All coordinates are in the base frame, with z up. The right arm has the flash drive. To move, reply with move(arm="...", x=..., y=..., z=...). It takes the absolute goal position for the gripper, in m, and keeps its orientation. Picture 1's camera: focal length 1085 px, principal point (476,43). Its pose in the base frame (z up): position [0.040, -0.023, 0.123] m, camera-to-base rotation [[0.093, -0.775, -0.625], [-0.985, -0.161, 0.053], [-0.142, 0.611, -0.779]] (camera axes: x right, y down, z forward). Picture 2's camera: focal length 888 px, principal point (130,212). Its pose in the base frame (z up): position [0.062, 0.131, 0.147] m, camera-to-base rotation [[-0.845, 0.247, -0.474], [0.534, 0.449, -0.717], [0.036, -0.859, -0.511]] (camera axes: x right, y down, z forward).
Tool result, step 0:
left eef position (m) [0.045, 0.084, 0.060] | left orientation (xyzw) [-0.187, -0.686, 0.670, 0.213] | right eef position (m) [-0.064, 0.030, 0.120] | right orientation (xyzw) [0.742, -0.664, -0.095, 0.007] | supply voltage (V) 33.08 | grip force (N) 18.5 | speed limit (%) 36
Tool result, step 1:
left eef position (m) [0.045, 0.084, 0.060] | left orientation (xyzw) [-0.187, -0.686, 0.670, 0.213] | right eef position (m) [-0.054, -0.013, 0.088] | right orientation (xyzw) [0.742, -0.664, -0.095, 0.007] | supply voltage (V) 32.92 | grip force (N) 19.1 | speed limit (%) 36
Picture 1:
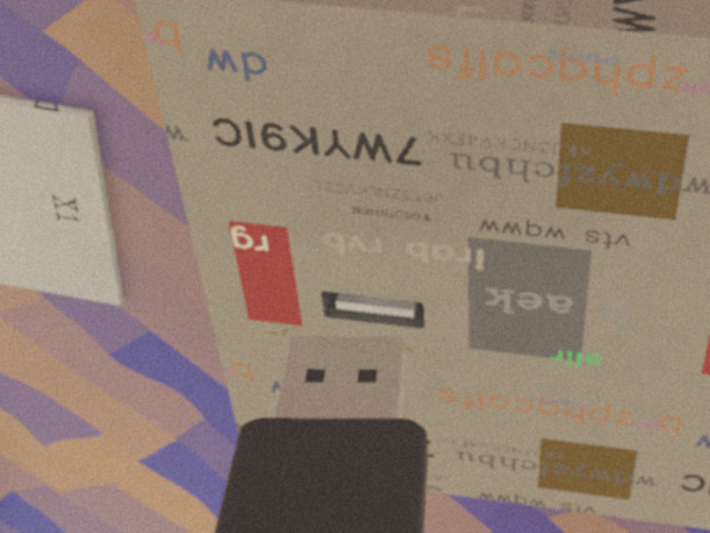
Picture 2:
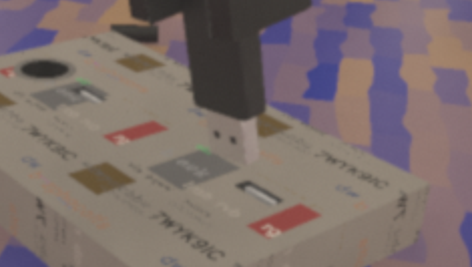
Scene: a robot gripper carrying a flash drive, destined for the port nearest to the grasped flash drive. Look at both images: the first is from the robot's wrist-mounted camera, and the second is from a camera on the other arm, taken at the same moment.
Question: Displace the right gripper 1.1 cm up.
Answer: move(arm="right", x=-0.054, y=-0.013, z=0.099)

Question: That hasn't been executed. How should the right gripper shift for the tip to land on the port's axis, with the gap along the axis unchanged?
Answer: move(arm="right", x=-0.063, y=-0.013, z=0.088)
